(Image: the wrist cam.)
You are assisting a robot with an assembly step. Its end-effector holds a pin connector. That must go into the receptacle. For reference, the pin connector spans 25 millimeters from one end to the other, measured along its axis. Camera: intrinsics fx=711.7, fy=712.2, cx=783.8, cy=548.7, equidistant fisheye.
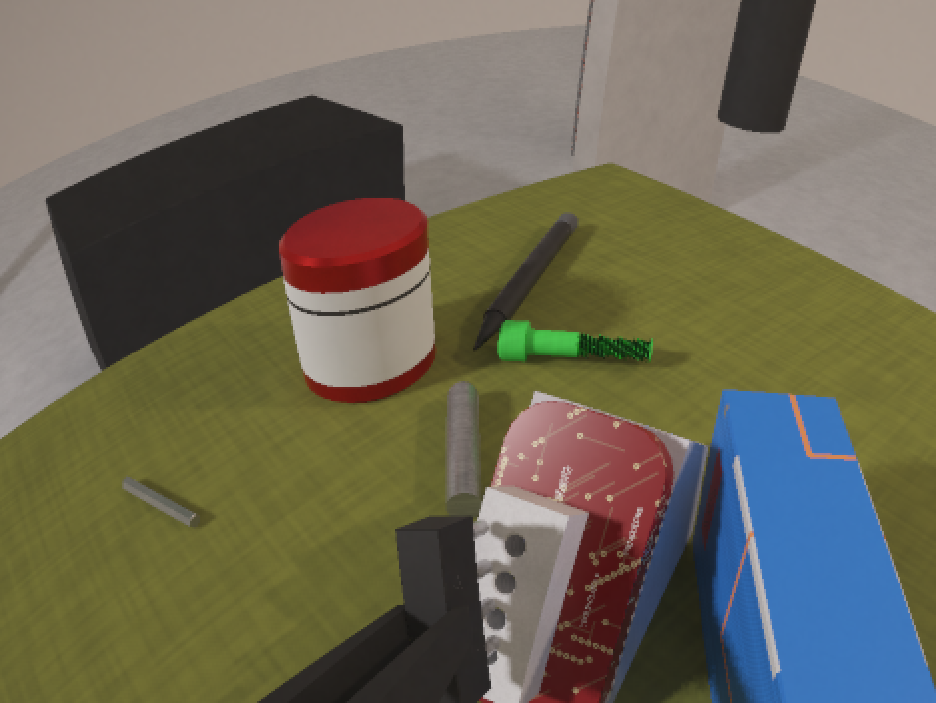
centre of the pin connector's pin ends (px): (487, 586)
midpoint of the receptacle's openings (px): (499, 601)
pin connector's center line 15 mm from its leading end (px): (454, 607)
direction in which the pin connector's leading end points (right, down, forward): [0.03, -0.22, 0.98]
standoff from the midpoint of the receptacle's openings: 2 mm
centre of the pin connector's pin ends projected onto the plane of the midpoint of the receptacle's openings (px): (490, 584)
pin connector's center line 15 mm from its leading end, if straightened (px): (453, 598)

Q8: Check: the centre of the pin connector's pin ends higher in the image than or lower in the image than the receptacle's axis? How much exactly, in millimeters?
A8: 4 mm higher

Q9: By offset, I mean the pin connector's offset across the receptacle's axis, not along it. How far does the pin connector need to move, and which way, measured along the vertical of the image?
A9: 4 mm toward the bottom

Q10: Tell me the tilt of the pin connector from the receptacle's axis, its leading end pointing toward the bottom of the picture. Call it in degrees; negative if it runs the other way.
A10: -6

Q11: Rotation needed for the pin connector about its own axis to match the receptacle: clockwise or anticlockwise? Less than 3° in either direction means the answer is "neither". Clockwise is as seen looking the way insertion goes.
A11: clockwise

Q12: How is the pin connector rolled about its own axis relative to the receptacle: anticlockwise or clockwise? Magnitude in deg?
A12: 19° anticlockwise
